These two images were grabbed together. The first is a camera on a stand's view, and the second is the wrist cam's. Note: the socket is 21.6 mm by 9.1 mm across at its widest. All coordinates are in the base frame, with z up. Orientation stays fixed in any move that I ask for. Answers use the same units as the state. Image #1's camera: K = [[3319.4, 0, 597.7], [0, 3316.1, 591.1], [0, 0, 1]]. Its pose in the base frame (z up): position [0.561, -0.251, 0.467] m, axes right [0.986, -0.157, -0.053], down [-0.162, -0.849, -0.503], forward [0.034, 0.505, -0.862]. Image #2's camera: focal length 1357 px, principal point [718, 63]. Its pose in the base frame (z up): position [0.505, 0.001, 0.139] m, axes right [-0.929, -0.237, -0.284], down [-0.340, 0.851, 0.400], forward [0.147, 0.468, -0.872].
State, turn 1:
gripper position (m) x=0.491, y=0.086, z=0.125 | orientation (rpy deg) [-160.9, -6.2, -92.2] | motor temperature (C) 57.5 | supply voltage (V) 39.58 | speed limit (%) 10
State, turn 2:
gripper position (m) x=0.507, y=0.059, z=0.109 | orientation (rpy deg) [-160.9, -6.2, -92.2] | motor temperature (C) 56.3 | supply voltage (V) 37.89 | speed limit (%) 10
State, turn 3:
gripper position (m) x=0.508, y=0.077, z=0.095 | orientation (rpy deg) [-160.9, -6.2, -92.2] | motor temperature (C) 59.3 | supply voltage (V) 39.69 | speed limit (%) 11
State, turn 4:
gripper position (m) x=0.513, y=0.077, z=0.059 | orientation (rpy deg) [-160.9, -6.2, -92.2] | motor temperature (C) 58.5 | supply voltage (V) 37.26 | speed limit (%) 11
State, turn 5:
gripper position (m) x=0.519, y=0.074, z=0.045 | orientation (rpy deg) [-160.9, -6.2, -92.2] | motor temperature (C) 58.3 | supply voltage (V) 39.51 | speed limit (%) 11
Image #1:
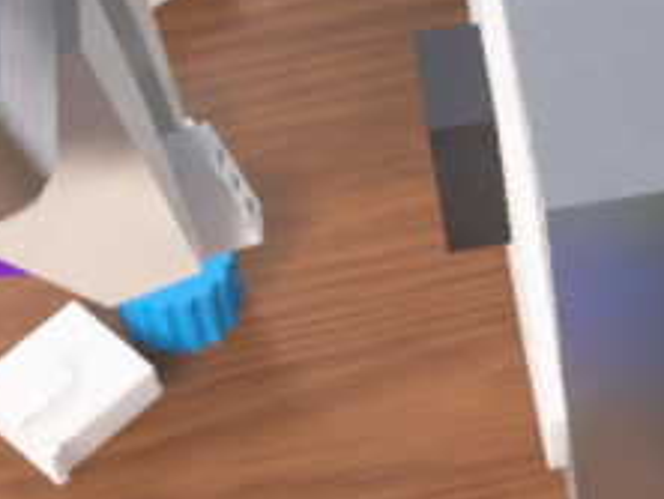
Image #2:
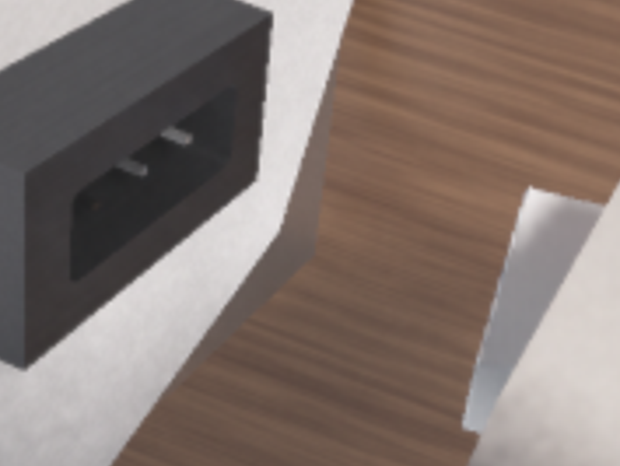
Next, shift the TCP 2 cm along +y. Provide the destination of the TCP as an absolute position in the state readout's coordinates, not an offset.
x=0.519, y=0.094, z=0.045
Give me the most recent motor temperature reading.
58.3 C
